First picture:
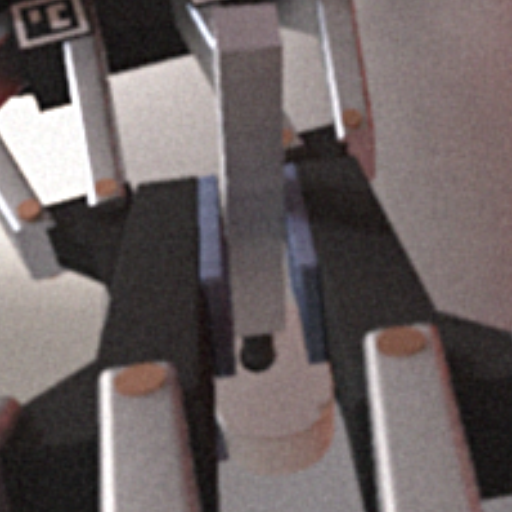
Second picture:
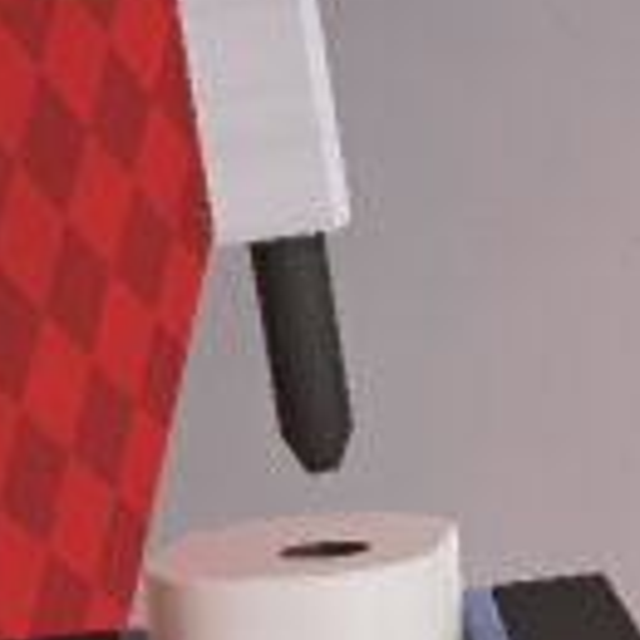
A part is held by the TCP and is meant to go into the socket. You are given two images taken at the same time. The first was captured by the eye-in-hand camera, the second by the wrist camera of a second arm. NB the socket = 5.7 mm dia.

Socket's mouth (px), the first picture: (257, 355)
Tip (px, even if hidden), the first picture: (258, 362)
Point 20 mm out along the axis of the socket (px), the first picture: (247, 303)
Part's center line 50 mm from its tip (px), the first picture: (252, 184)
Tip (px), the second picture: (323, 470)
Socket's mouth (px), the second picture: (324, 550)
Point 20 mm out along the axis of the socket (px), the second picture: (299, 247)
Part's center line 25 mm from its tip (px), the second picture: (263, 94)
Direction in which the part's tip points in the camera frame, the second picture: [0.13, 0.96, 0.26]
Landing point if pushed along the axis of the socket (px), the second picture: (328, 541)
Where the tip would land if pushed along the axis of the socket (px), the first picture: (261, 373)
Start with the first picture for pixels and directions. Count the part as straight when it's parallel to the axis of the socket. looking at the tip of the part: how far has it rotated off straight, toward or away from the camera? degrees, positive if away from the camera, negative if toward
-3°
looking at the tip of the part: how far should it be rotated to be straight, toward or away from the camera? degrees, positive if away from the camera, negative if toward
+3°
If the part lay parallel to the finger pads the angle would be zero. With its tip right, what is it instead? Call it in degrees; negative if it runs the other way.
-3
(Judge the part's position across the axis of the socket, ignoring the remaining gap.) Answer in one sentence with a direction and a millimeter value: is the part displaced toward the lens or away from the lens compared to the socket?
It is displaced 3.4 mm toward the lens.
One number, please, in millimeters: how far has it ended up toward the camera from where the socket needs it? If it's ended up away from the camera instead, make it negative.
+3.4 mm
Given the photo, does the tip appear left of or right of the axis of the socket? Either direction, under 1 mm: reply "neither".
neither
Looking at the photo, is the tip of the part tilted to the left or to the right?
To the left.
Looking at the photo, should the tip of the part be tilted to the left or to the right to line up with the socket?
To the right.
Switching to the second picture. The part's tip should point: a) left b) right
a
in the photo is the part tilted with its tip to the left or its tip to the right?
right
